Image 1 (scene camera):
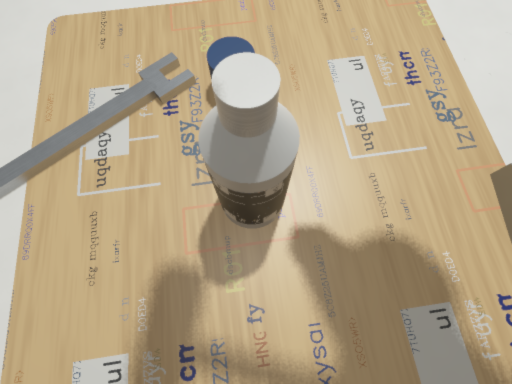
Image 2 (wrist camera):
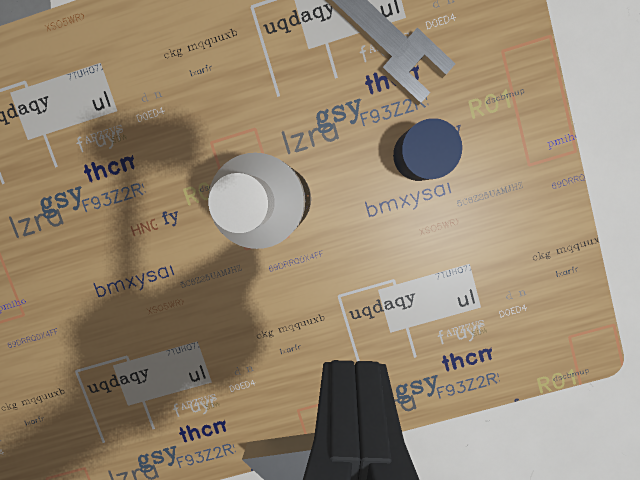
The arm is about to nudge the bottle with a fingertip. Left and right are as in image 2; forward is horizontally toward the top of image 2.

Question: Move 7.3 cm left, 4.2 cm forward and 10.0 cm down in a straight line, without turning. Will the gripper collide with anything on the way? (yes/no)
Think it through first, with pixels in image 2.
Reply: Path of the gripper's tip: (352, 386) to (218, 232)
Height above the table: 20.4 cm to 10.4 cm
After 11.2 cm, a finger hits the bottle at (244, 228).
Answer: yes
